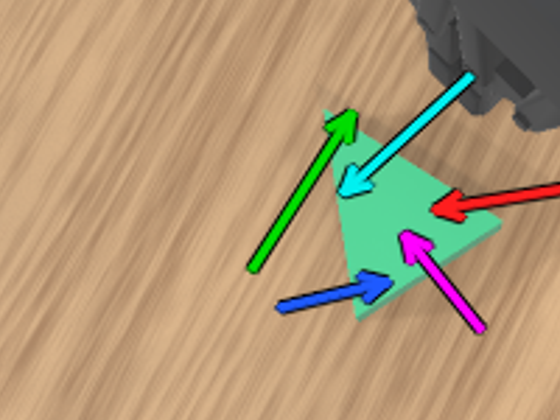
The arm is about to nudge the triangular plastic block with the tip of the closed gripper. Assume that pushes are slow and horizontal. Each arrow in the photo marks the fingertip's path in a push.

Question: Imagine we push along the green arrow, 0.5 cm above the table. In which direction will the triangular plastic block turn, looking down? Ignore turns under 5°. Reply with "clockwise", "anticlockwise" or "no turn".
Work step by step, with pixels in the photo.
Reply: The push goes from (252, 268) to (351, 115).
In the photo, it goes mostly up.
The center of mass is at (394, 219).
The push's line passes left of the center of mass.
Pushing up, left of the center of mass, turns it clockwise.
Answer: clockwise
